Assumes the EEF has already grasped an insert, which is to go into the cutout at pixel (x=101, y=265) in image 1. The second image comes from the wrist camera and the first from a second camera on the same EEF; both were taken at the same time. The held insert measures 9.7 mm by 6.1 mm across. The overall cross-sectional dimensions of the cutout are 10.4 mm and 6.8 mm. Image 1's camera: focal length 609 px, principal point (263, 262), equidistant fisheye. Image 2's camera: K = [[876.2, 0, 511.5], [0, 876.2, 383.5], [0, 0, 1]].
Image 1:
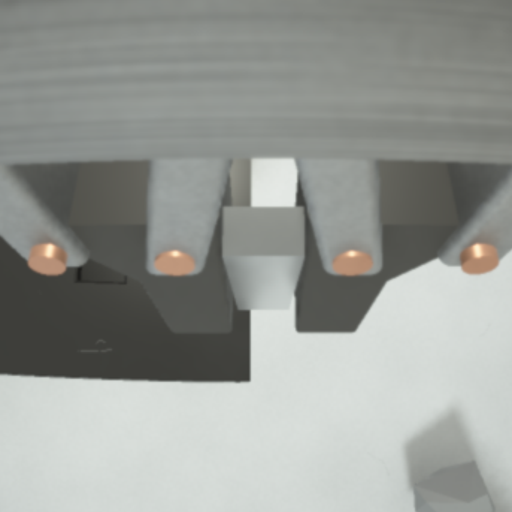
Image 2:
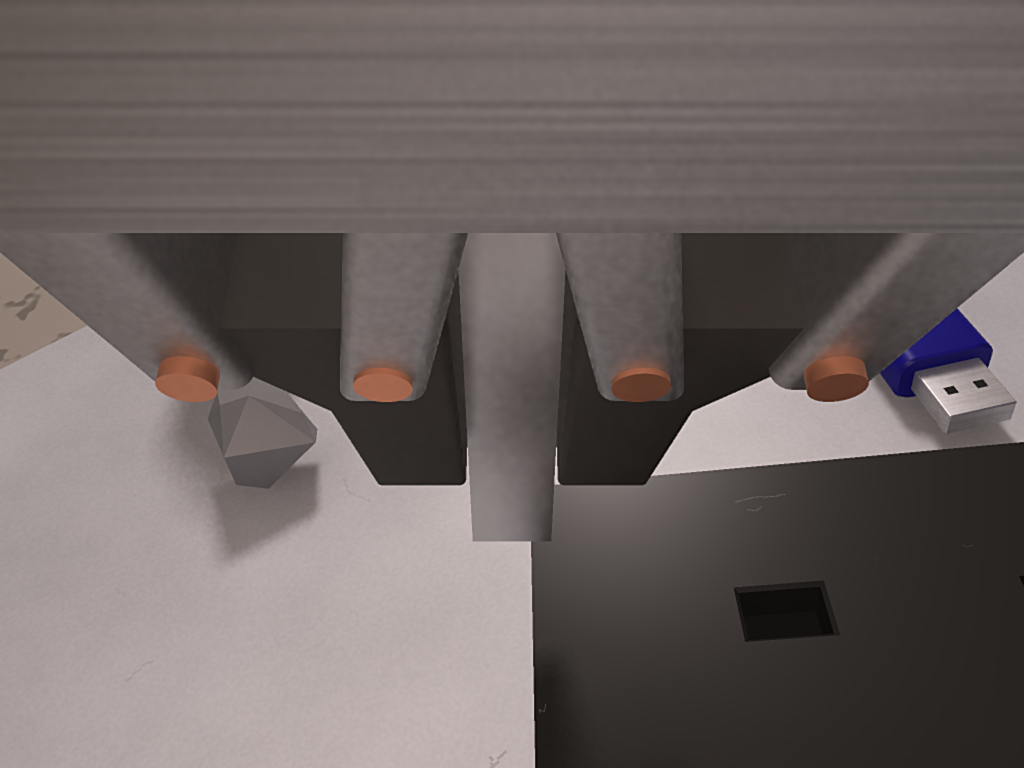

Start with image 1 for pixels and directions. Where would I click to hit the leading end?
(263, 293)
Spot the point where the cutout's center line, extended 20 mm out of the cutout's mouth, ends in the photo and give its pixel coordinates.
(88, 243)
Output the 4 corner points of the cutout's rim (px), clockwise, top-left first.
(78, 248), (125, 250), (124, 281), (76, 280)
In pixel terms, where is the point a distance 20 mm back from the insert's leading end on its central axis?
(263, 273)
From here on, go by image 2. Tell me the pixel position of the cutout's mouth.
(785, 610)
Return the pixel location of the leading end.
(511, 521)
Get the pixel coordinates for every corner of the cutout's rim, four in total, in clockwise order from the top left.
(738, 590), (820, 584), (834, 631), (748, 637)
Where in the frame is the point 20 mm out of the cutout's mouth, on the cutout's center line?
(798, 513)
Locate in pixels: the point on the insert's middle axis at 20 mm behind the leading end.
(511, 410)
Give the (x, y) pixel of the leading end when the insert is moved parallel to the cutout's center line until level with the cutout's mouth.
(526, 581)
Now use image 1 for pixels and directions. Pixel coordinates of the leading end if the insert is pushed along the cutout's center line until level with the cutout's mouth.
(254, 303)
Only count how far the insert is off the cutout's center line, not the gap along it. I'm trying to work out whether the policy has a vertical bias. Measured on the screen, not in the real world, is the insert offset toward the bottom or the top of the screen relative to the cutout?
Bottom
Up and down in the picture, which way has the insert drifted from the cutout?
Down
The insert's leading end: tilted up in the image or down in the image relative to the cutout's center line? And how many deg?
1° down
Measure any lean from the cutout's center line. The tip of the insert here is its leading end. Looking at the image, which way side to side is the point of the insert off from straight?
Right
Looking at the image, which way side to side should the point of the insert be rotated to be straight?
Left
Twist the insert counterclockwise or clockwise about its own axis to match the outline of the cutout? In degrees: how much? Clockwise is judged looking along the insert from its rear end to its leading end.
0°
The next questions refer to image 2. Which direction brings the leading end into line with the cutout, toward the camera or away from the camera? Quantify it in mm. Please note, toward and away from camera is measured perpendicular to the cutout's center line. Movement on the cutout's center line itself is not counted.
5.3 mm toward
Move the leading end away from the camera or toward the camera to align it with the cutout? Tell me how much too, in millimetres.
5.3 mm toward
